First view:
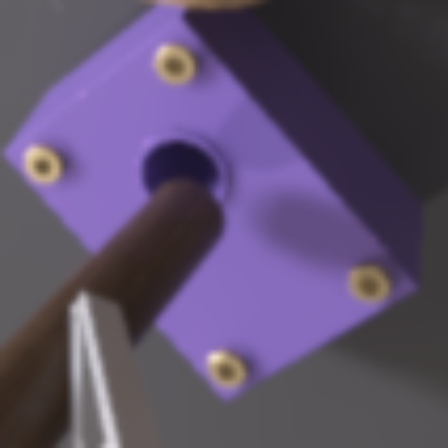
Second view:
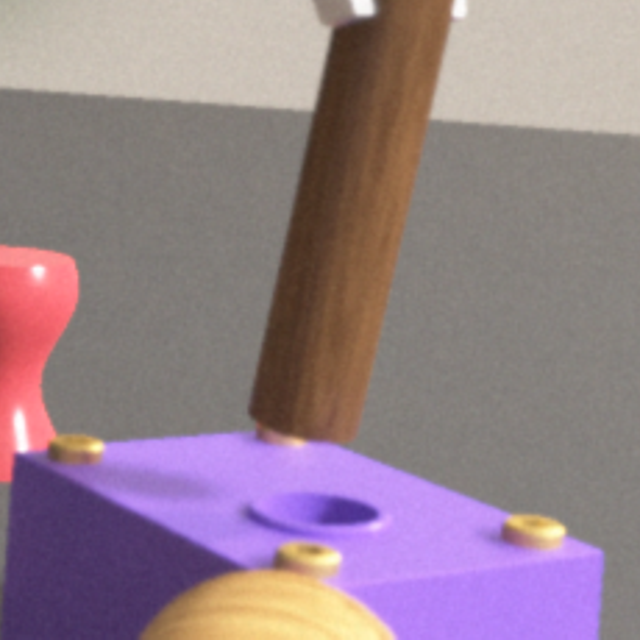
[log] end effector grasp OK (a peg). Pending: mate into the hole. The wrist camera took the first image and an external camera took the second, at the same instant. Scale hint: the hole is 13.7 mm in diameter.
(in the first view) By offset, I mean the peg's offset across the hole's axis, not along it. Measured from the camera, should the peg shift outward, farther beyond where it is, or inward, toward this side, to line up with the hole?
Inward
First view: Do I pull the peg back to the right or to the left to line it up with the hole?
left
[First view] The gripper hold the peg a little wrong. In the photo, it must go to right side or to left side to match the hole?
Left side
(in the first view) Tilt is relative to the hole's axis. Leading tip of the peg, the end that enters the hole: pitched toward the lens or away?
Away
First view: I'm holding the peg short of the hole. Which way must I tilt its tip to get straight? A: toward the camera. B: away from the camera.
A
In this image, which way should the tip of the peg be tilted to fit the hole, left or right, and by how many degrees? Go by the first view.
Left, 10.1 degrees
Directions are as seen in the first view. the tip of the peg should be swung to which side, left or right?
left
